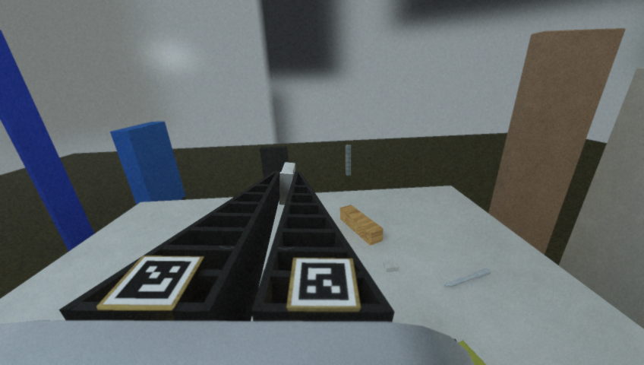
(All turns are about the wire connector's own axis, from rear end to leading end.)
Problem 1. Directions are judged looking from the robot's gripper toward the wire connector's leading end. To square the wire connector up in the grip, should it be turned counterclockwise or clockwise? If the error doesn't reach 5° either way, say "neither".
neither

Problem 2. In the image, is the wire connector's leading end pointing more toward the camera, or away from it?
away

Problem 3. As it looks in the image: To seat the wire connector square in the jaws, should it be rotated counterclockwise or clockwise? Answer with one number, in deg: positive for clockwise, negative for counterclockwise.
-3
